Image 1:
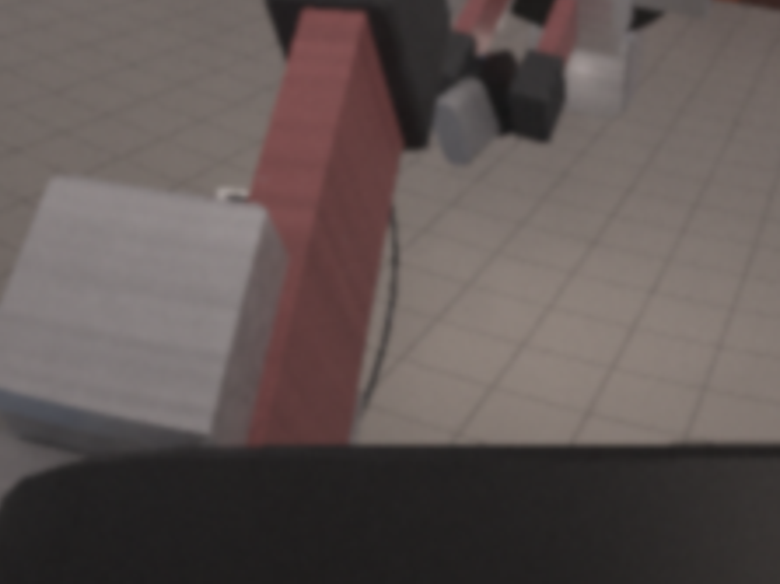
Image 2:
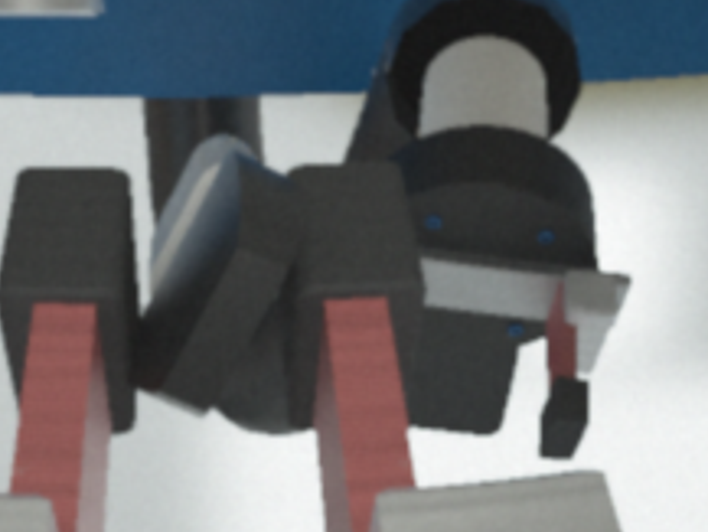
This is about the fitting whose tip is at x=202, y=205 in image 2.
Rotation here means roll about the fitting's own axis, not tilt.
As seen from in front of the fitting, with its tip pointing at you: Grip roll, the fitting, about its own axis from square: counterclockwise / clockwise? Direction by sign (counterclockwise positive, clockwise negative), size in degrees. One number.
+27.8
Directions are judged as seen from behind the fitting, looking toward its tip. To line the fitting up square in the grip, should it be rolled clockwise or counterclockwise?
Counterclockwise
